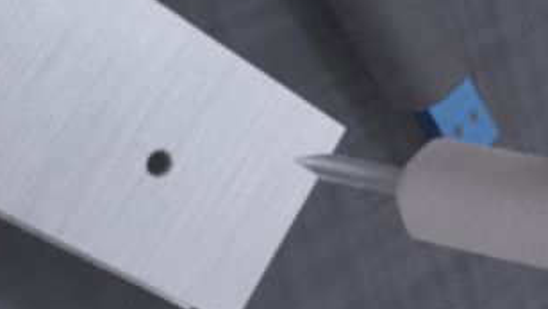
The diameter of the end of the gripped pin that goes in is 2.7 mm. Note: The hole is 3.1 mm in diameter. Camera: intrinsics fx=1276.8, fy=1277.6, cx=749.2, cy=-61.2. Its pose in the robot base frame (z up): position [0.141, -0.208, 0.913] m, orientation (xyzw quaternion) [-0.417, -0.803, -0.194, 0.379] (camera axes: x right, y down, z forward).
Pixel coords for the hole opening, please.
[160, 163]
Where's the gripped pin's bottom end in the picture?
[294, 159]
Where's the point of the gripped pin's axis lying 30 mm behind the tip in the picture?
[541, 211]
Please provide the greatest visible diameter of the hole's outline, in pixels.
28 px
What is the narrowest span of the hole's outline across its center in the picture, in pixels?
24 px
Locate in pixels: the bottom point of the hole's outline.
[156, 176]
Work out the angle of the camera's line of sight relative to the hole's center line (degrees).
27°
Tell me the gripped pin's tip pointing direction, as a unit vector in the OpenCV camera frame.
[-0.93, -0.11, 0.34]
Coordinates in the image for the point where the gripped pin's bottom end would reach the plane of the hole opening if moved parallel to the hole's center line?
[180, 137]
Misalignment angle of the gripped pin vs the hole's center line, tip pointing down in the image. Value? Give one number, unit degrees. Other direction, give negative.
0
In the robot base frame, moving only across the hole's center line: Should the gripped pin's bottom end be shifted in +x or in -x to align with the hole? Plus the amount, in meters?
+x, 0.0037 m
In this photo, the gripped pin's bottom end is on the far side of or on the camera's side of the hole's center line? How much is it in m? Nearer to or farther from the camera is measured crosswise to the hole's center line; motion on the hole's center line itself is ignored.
far side, 0.0015 m
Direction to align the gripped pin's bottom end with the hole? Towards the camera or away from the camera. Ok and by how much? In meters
towards, 0.0015 m
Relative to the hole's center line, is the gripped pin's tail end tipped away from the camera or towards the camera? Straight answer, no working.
away
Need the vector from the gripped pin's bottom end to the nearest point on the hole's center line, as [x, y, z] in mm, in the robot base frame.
[3.7, -0.4, 0.0]
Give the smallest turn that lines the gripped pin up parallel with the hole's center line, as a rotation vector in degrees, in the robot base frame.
[20, 6, 0]
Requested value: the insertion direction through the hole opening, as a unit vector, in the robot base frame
[0.00, 0.00, -1.00]
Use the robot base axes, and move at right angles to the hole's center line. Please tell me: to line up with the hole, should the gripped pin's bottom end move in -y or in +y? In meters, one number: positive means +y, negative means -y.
-0.0004
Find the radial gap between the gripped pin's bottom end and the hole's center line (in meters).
0.0037 m
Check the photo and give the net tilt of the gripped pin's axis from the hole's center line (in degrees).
21°
